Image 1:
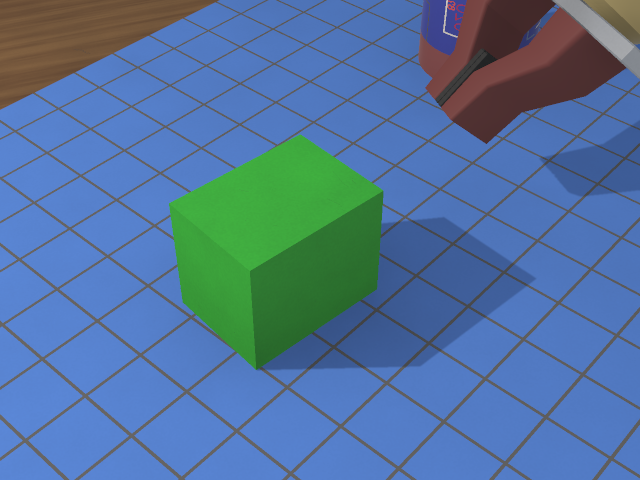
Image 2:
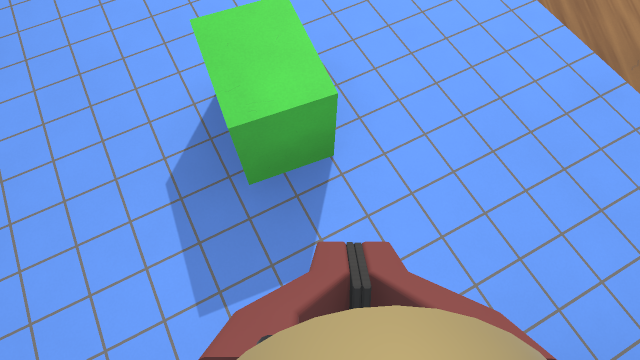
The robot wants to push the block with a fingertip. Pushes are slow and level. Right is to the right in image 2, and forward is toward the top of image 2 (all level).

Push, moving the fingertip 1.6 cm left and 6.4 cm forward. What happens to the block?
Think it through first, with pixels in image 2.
The push goes from (352, 275) to (304, 100).
In image 2, it goes mostly up.
The center of mass is at (267, 92). Projected to the push's height, it's at (263, 72).
The push's line passes right of the center of mass.
Pushing up, right of the center of mass, turns it counterclockwise.
Answer: It slides, and turns counterclockwise by about 5° (seen from above).
